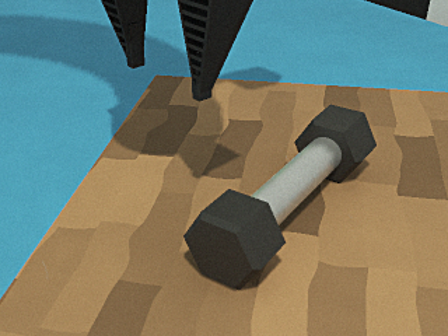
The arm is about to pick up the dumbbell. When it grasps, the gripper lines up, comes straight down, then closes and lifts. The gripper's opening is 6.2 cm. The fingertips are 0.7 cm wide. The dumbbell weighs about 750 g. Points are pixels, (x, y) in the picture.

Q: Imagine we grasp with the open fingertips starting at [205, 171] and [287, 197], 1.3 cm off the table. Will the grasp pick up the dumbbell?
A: No.
